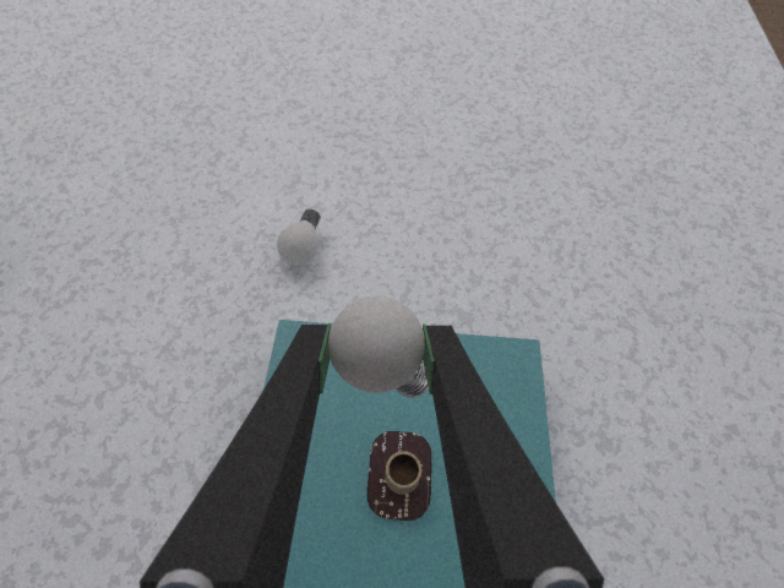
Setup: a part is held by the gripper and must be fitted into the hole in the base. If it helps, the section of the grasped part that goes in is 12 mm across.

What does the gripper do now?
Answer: Tilt the part's rear end 26 degrees right, pivoting on its lower end. Shift the part 9.4 mm down in the image. Then push it straight in.
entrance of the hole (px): [403, 469]
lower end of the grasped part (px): [414, 380]
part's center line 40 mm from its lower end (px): [354, 322]
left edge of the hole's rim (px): [388, 469]
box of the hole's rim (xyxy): [388, 454, 418, 485]
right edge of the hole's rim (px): [418, 469]
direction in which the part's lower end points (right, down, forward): [0.41, 0.50, 0.76]
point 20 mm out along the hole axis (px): [406, 457]
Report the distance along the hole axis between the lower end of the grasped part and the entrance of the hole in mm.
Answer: Can't tell exactly when looking along the axis: roughly 59 to 82 mm. A look from the side would help.
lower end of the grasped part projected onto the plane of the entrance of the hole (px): [402, 447]
